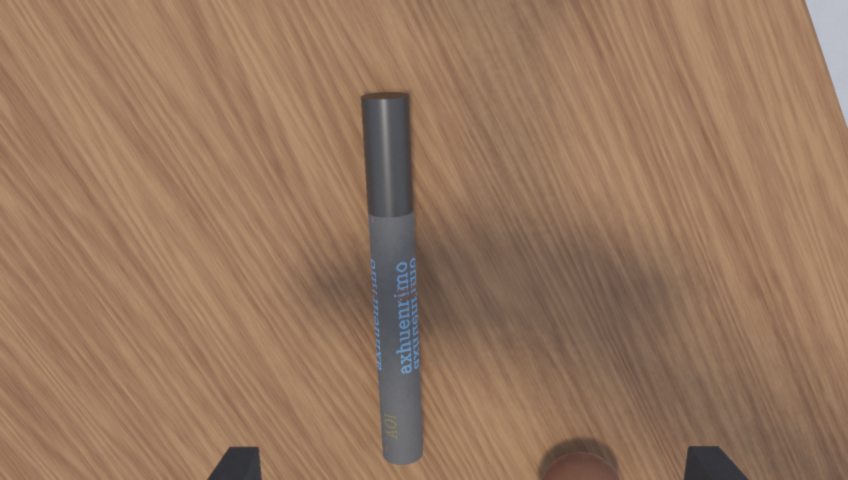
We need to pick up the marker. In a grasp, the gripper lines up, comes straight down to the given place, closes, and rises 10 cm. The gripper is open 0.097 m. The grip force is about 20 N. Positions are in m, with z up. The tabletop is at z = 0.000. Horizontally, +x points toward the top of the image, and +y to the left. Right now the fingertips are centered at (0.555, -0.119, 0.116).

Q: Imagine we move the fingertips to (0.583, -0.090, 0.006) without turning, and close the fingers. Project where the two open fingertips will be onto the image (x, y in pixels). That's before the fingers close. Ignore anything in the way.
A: (236, 206) and (511, 205)

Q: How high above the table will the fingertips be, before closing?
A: 0.006 m

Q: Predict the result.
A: It's held firmly, and lifts cleanly.
